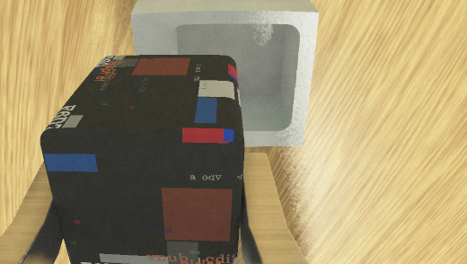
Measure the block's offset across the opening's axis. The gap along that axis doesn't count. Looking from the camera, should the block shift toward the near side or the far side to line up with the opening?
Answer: Near side

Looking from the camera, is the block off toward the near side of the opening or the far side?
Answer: Far side

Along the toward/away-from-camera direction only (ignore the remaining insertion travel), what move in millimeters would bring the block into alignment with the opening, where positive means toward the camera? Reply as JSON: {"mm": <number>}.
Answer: {"mm": 1}

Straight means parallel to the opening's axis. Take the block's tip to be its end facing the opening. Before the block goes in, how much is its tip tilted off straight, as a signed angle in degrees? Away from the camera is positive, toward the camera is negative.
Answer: +7.6°

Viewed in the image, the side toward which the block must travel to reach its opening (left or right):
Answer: Right

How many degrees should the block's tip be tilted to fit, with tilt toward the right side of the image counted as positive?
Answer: -2.0°

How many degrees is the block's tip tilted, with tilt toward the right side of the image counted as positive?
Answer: 2.0°

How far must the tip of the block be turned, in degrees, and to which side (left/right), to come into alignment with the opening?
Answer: 2.0 degrees, left
